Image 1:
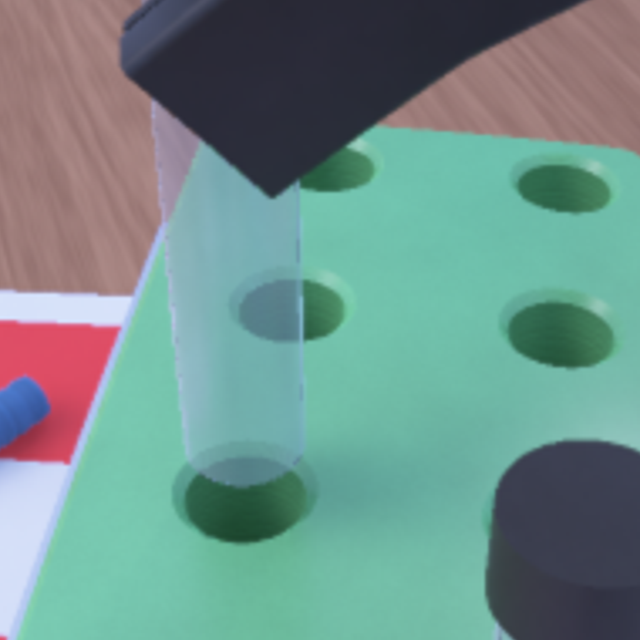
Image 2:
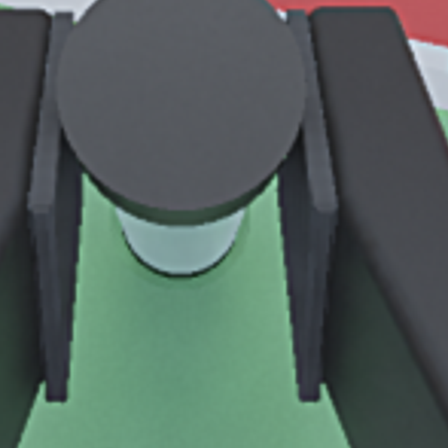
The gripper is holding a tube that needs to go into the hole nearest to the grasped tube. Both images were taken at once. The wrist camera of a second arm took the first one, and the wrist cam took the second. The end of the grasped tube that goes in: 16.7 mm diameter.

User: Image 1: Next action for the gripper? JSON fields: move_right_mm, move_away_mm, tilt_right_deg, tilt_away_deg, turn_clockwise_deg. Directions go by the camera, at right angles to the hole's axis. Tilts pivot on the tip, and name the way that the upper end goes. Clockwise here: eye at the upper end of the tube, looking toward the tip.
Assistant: {"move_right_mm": -0.4, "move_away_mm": -0.1, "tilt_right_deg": 0, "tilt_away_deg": 0, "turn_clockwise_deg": 0}
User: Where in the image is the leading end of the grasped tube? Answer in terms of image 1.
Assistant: [245, 448]
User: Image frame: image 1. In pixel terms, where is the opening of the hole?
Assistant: [244, 490]
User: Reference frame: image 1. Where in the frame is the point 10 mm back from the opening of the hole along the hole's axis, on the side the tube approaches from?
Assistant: [241, 438]
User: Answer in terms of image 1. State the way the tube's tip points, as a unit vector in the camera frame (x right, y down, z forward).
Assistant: [0.02, 0.63, 0.78]
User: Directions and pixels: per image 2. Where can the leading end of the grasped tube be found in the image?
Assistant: [180, 214]
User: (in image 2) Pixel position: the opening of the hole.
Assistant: [179, 218]
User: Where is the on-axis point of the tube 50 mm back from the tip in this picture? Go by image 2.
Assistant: [180, 156]
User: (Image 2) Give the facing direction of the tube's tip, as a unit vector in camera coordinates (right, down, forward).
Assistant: [0.02, 0.28, 0.96]
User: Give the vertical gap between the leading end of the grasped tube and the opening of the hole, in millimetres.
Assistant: 8.1 mm
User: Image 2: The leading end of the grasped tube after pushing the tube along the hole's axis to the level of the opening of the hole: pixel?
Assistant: [180, 221]
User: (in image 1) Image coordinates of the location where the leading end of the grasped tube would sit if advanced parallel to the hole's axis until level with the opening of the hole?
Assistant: [247, 489]
